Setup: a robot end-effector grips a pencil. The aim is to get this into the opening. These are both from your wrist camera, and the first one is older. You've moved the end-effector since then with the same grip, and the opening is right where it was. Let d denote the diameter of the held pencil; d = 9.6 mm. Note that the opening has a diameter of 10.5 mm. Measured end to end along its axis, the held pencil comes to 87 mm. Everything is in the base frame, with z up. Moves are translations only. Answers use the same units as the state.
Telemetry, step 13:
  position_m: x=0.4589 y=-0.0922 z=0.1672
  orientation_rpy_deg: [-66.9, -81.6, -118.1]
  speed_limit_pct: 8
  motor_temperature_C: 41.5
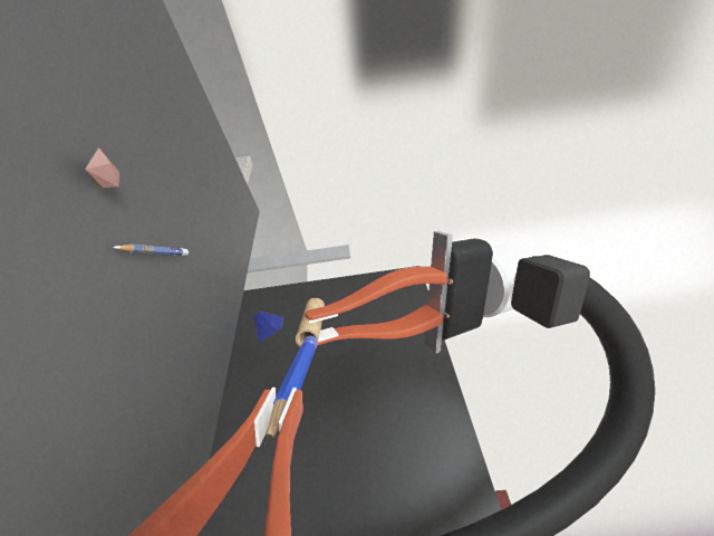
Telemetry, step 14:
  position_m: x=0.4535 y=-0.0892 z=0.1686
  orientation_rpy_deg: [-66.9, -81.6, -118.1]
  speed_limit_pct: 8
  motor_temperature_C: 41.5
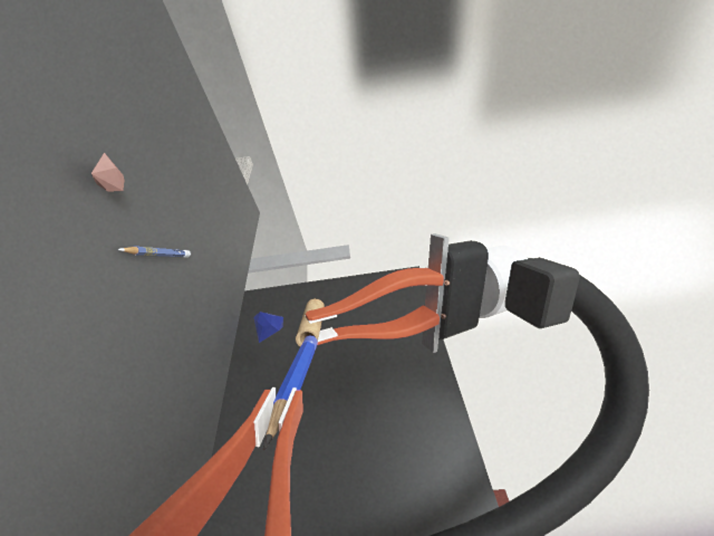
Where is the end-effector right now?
x=0.4535 y=-0.0892 z=0.1686
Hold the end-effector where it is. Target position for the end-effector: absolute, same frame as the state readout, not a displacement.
x=0.4535 y=-0.0892 z=0.1686
